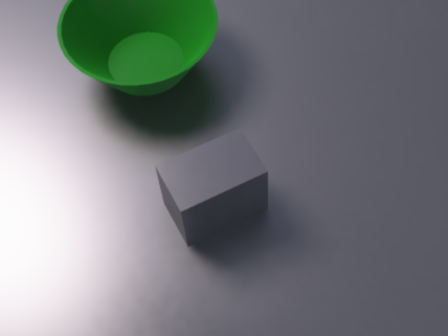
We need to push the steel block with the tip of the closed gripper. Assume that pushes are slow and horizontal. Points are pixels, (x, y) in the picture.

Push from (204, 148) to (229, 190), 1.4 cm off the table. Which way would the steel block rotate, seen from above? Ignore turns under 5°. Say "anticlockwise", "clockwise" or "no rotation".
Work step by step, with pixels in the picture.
In the picture, it goes mostly down.
The center of mass is at (213, 188). Projected to the push's height, it's at (214, 197).
The push's line passes right of the center of mass.
Pushing down, right of the center of mass, turns it clockwise.
Answer: clockwise
